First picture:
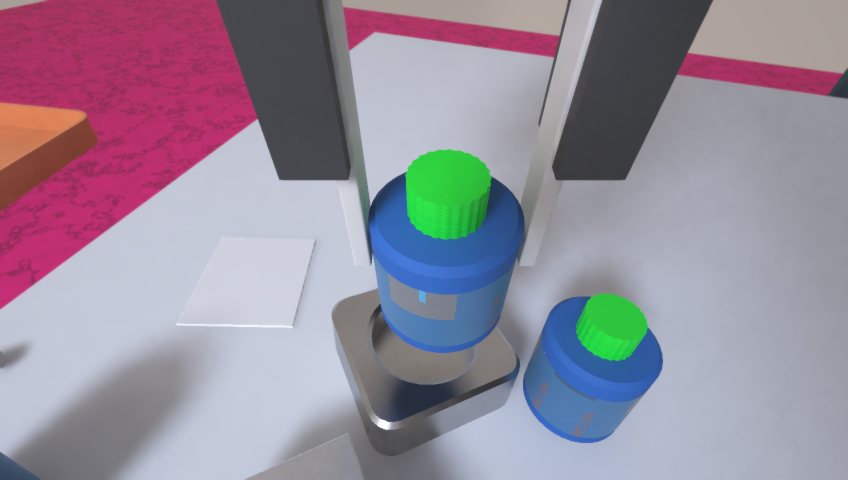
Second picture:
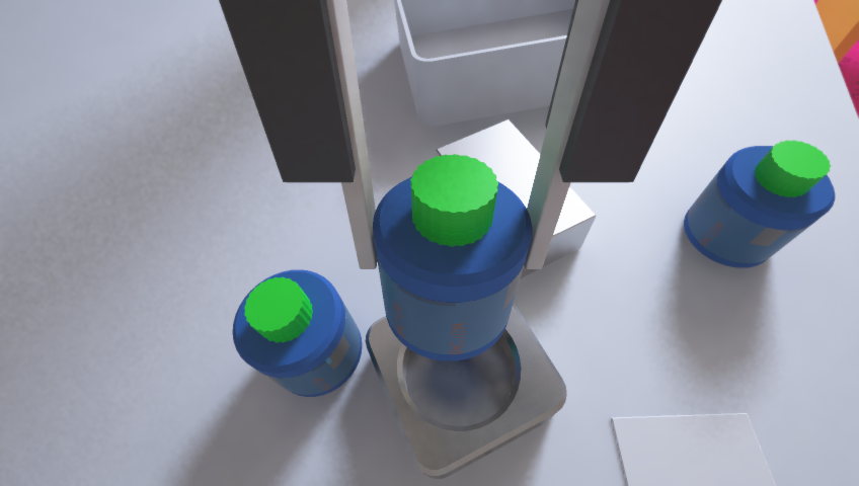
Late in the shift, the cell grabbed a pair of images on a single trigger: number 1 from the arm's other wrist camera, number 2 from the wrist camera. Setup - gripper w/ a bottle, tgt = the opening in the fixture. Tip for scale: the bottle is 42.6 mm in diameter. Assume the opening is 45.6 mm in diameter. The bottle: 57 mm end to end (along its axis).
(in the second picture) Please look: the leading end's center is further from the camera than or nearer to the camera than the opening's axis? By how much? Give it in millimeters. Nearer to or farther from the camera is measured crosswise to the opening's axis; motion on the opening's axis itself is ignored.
10.9 mm further
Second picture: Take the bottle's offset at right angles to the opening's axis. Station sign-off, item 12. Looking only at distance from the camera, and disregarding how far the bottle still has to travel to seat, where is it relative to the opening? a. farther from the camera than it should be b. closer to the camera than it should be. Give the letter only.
a
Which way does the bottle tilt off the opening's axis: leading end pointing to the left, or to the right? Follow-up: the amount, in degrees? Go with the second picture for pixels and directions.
4° left
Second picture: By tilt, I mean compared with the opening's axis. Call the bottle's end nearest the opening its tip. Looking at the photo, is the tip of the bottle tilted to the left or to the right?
To the left.
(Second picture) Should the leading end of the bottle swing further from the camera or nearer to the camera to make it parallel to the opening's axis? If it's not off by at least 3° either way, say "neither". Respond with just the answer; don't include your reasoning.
further
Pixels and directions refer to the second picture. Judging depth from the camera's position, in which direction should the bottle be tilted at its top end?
Toward the camera's position
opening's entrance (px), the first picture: [425, 331]
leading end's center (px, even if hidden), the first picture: [441, 298]
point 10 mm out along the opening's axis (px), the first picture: [426, 316]
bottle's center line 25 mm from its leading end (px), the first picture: [443, 255]
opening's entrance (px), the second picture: [458, 364]
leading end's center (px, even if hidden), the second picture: [447, 305]
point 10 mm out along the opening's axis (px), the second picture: [458, 356]
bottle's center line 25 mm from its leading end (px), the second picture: [449, 261]
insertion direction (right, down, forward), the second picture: [0.06, 0.53, 0.85]
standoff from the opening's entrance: 33.8 mm
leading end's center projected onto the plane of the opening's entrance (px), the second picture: [449, 338]
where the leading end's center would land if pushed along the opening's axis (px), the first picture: [433, 353]
